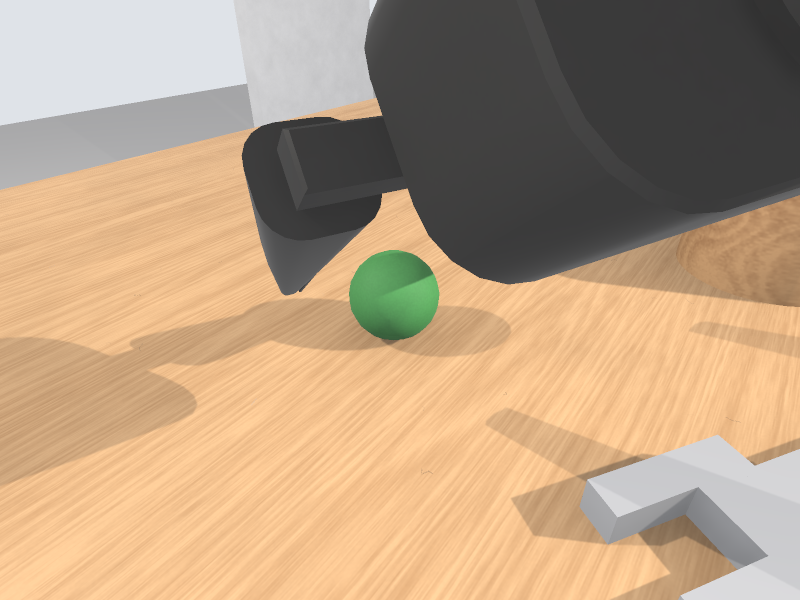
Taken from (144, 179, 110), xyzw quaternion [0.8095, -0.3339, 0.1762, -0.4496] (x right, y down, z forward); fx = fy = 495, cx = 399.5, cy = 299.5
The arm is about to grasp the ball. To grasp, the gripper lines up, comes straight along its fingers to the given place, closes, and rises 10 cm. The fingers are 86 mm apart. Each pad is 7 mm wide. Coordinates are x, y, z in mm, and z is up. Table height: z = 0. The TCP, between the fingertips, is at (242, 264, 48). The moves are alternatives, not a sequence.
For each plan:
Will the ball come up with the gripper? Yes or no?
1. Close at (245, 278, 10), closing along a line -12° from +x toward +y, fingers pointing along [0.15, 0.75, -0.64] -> No
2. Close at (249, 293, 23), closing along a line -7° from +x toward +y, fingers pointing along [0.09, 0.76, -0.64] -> Yes
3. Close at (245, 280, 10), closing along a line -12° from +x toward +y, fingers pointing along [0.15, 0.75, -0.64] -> No
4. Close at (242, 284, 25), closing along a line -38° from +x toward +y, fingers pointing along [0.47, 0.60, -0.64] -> No
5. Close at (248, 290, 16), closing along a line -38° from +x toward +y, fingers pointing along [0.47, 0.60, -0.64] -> Yes
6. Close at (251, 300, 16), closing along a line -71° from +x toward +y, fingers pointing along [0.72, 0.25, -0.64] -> Yes
